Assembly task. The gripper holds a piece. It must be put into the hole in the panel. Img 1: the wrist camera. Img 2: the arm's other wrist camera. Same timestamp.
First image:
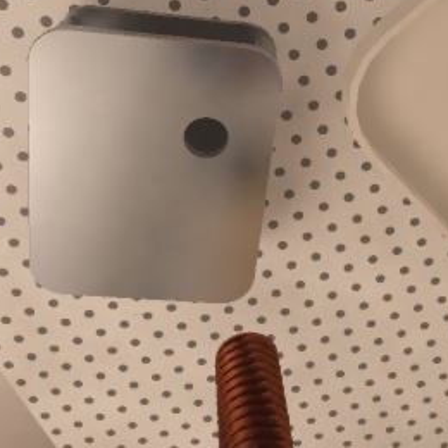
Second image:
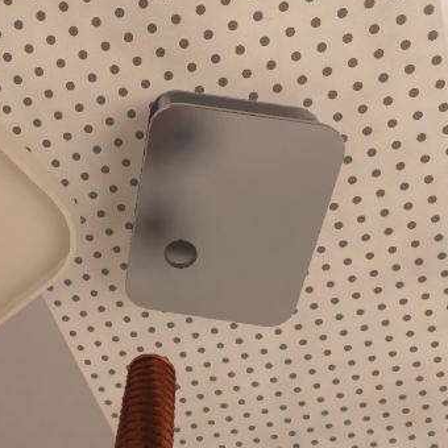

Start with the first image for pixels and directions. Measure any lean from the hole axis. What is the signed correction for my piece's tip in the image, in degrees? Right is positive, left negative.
4.4°
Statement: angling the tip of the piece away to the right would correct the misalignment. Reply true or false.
true
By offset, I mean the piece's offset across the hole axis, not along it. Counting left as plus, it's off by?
-11.5 mm
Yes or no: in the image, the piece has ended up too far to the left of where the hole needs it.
No
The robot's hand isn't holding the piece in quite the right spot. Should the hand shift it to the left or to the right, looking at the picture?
It should shift it to the left.
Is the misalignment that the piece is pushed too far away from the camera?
Yes
